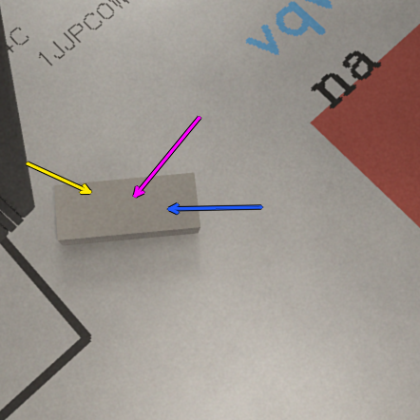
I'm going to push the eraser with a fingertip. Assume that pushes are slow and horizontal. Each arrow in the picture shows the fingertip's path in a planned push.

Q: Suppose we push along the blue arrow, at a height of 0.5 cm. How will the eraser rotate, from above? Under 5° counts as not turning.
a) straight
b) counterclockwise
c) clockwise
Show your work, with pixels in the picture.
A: The push goes from [260, 207] to [169, 208].
In the picture, it goes mostly left.
The center of mass is at [127, 209].
The push's line passes through the center of mass.
Pushing left, through the center of mass, slides it with almost no turn.
Answer: a
